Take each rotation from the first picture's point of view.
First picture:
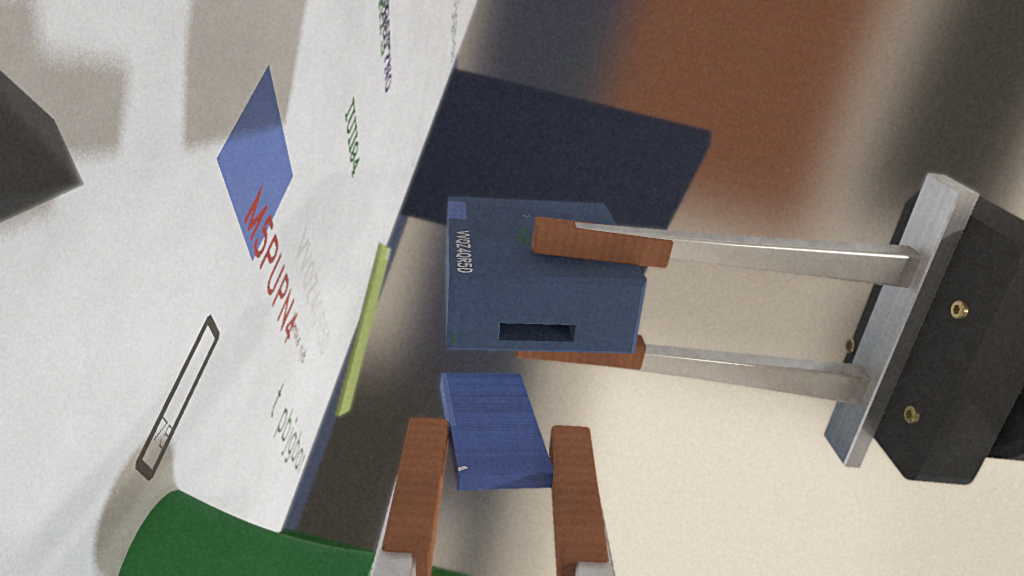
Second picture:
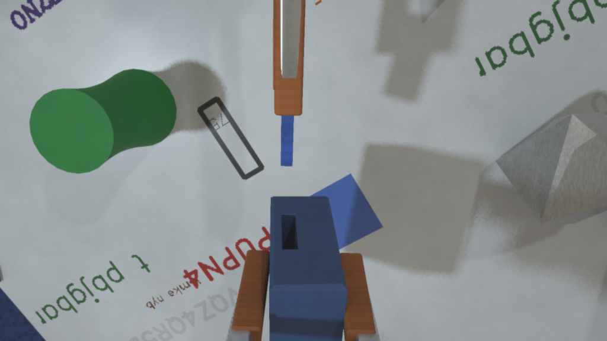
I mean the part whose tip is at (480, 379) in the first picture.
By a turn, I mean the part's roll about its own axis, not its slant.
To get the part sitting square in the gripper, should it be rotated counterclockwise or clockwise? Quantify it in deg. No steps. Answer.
counterclockwise, 3.8 deg
